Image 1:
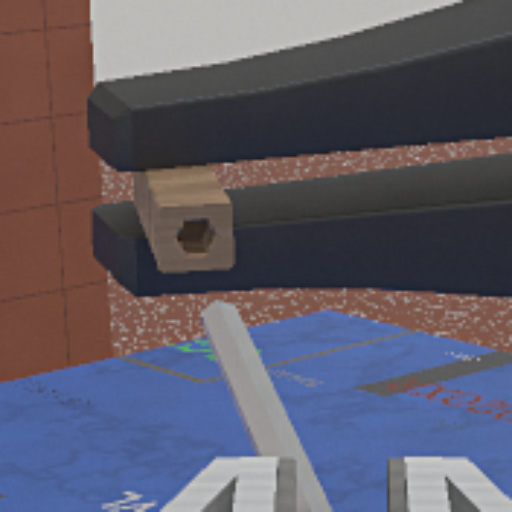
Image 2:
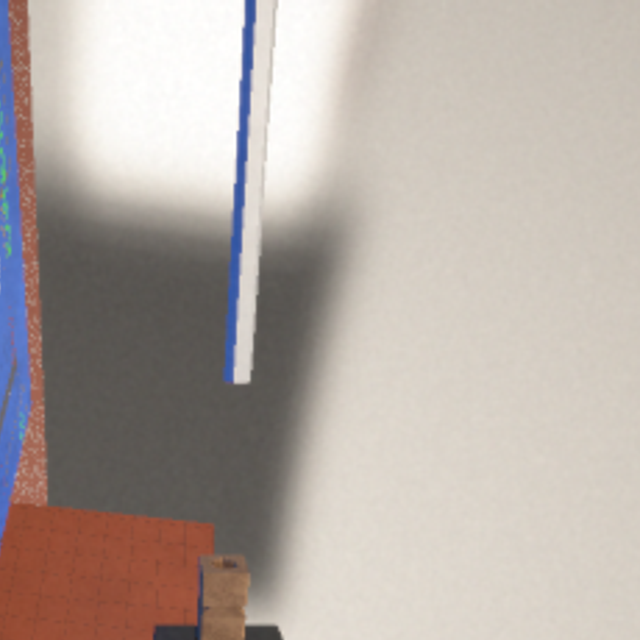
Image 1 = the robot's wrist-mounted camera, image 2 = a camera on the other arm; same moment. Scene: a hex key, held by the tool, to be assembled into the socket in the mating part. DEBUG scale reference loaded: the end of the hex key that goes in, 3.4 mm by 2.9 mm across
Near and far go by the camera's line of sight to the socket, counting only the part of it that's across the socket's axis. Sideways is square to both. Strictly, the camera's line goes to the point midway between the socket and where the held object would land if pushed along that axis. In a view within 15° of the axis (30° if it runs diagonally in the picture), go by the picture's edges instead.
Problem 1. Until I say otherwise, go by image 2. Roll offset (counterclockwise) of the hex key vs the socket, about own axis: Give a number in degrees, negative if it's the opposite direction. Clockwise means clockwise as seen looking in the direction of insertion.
-22
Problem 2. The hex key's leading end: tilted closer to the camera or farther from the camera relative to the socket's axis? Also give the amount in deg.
0°
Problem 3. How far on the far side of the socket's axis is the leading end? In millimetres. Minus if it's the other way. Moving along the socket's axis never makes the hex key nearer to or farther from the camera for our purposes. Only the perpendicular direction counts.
+1.3
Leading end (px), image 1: [219, 317]
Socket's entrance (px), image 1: [196, 237]
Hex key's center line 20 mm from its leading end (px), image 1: [259, 407]
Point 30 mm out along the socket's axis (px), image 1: [247, 348]
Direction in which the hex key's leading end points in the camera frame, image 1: [-0.20, -0.29, 0.94]
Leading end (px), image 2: [237, 382]
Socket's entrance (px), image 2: [223, 563]
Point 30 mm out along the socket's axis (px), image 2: [238, 321]
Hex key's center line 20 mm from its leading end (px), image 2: [250, 178]
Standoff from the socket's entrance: 23.3 mm
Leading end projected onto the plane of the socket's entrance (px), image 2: [225, 560]
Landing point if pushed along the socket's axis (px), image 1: [182, 234]
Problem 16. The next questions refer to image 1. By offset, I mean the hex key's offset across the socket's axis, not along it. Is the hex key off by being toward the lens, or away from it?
Toward the lens, 0.8 mm.
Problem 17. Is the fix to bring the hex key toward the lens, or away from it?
Away from the lens, 0.8 mm.
